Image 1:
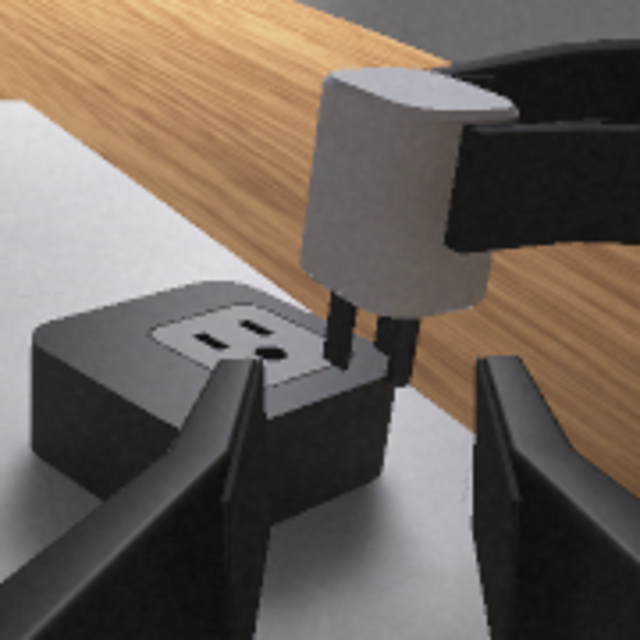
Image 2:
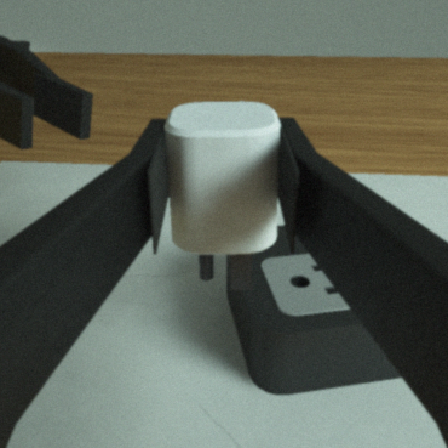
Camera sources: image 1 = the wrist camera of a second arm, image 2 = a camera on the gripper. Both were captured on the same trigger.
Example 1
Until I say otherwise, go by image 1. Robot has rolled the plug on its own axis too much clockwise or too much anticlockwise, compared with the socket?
clockwise
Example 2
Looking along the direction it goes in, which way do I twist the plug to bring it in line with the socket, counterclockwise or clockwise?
Twist it 10° counterclockwise.
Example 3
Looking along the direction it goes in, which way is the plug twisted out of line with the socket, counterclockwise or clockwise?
It's twisted 10° clockwise out of line.
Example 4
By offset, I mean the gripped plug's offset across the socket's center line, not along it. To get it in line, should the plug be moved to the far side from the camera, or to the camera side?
To the far side from the camera, 19.7 mm.
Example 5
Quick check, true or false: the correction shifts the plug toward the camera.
False
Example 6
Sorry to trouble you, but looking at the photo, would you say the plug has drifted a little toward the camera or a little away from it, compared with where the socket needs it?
toward
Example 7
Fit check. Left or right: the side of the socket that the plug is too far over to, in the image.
Right
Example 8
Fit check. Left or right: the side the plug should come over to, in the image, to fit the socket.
Left
